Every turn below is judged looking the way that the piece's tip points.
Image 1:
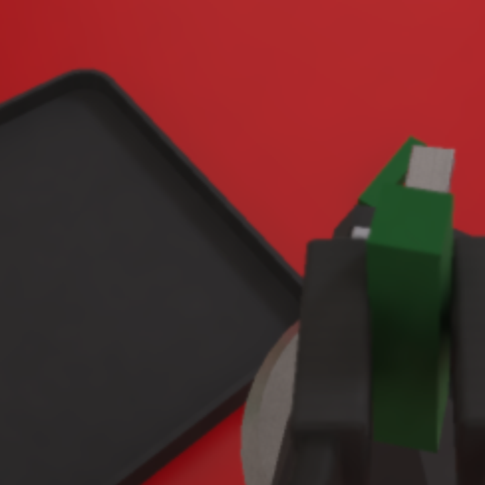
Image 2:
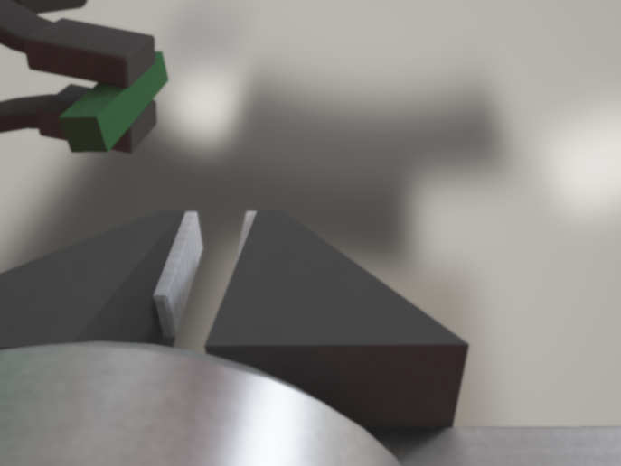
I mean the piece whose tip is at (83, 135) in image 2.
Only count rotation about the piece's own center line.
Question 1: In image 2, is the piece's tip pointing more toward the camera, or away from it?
Toward
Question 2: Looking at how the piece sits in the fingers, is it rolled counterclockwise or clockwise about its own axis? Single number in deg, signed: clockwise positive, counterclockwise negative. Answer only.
+12
